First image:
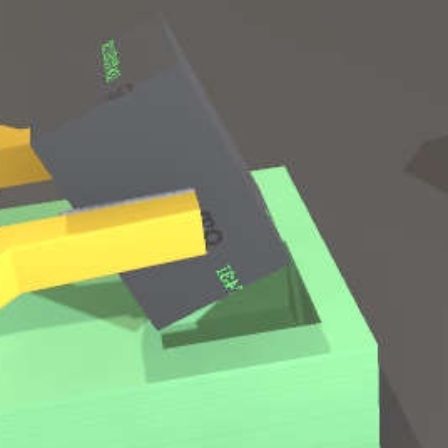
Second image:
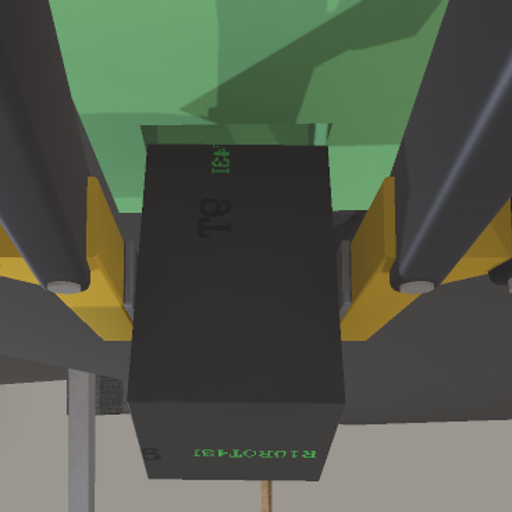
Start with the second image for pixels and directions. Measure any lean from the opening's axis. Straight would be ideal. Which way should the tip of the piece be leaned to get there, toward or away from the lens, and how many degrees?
Toward the lens, 22°
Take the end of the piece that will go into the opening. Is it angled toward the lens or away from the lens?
Away from the lens
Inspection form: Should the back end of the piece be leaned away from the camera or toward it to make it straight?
The back end should be leaned 22° away from the camera.
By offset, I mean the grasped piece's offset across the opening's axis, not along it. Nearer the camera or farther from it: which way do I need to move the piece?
Farther from it.
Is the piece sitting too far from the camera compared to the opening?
No
